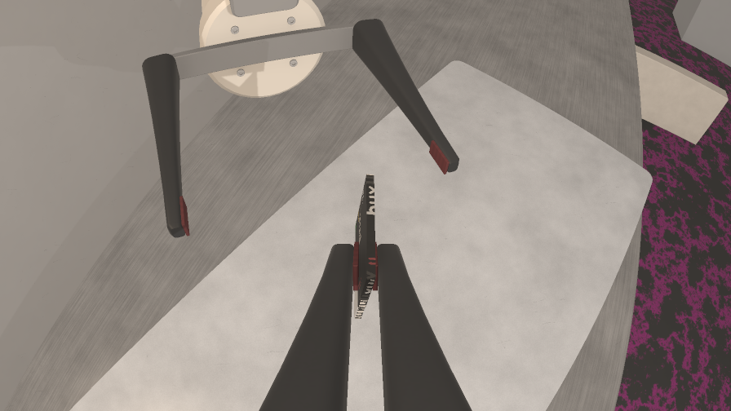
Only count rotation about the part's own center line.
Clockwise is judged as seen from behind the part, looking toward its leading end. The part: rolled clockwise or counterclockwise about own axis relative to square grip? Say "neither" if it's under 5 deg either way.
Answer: Clockwise
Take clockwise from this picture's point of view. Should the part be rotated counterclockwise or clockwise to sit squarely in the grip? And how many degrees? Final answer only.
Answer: Counterclockwise, 8.2 deg
